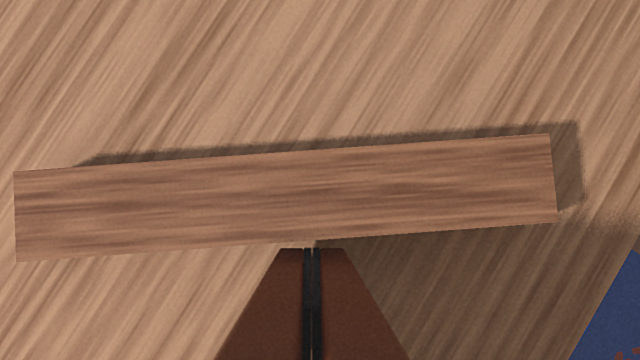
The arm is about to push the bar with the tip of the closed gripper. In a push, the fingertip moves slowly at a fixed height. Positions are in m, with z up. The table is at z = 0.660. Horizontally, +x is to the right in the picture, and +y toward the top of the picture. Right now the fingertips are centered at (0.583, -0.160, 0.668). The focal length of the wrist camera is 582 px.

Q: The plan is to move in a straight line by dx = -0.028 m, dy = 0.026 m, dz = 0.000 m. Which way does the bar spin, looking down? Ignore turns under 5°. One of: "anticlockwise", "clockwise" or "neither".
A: clockwise
